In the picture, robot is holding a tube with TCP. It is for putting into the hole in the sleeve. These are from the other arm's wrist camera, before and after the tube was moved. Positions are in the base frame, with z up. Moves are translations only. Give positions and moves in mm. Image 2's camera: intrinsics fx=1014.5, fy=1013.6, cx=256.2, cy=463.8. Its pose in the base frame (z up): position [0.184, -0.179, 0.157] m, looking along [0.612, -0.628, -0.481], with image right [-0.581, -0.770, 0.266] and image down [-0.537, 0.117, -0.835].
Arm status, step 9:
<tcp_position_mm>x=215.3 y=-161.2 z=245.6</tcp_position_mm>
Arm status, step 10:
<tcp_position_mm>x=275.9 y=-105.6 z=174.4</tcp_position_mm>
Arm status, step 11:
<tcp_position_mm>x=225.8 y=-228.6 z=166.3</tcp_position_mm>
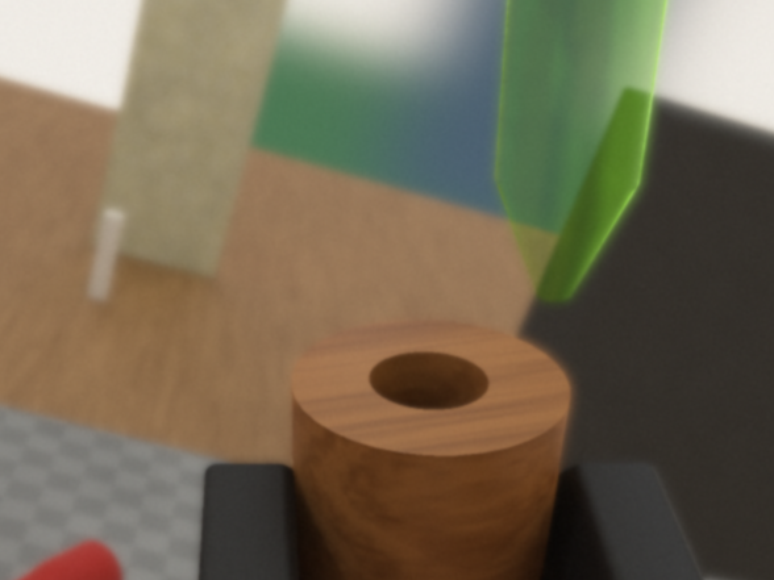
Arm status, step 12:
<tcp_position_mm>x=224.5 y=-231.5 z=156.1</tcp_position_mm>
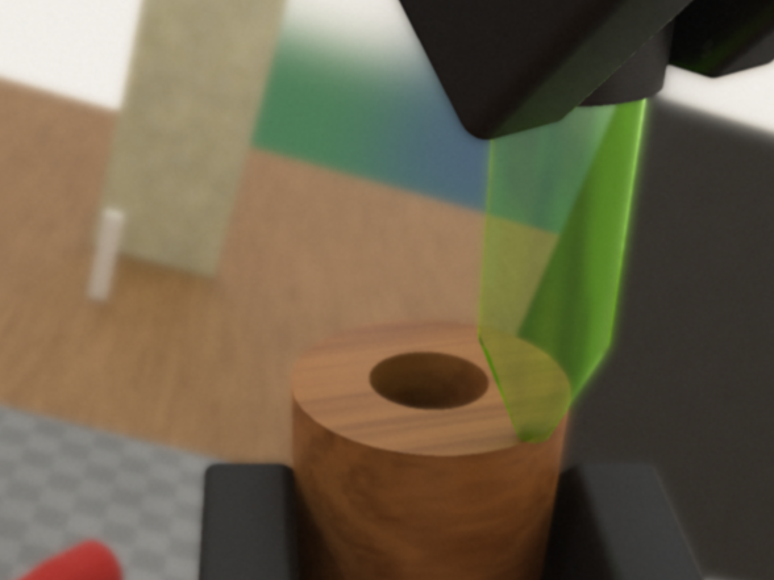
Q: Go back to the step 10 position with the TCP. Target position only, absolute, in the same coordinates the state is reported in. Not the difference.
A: x=275.9 y=-105.6 z=174.4
